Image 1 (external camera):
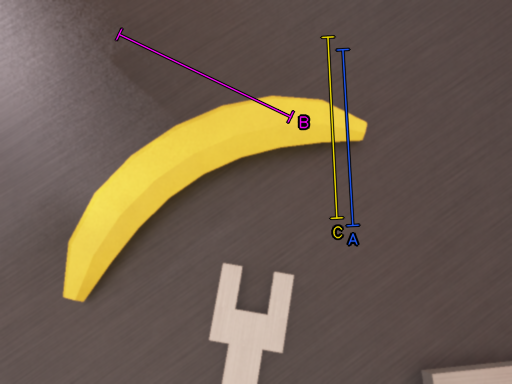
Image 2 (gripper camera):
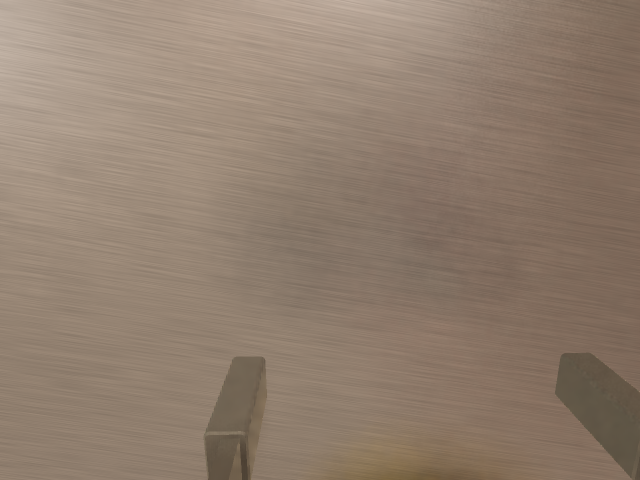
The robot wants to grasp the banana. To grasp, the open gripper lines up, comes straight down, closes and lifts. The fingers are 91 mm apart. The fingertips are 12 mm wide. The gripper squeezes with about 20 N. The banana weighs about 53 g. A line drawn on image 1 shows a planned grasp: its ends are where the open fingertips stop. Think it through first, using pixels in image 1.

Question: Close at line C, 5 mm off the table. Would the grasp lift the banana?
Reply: Open fingertips: (327, 37) and (336, 218)
Way in: clear.
The fingers overlap it by 13 mm from their tips.
Width at the pads: 20 mm
Once gripped, the pads press on it head-on.
Weight: about 53 g
Center of mass: (197, 163), 63 mm horizontally from the middle of where it's gripped
The pads can hold that.
Answer: Yes
